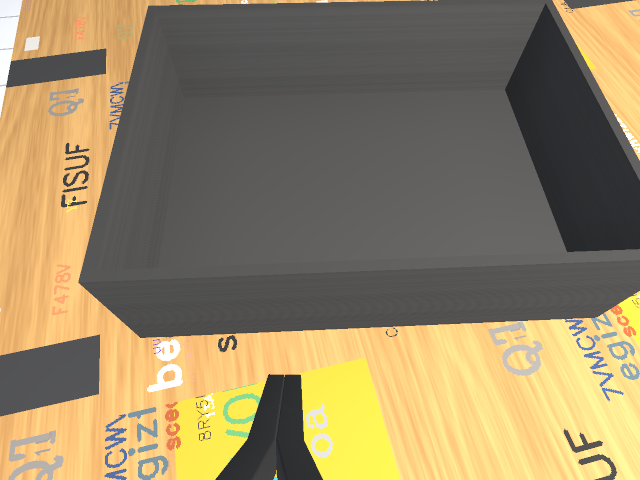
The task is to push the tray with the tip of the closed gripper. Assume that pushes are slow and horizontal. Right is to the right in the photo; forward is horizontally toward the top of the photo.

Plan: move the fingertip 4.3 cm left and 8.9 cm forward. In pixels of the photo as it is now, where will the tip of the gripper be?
[191, 169]

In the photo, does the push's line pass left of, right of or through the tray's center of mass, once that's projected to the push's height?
Left of it

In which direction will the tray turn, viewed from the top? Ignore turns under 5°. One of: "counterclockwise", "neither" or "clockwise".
clockwise

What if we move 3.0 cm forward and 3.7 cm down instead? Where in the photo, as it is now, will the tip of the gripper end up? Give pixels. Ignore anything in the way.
[292, 335]

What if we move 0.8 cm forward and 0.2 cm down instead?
[286, 366]

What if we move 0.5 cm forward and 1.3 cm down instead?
[287, 383]

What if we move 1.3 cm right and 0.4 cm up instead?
[327, 387]

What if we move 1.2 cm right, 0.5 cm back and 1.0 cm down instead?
[321, 410]

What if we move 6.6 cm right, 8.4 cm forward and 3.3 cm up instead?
[477, 121]

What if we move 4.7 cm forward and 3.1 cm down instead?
[293, 293]
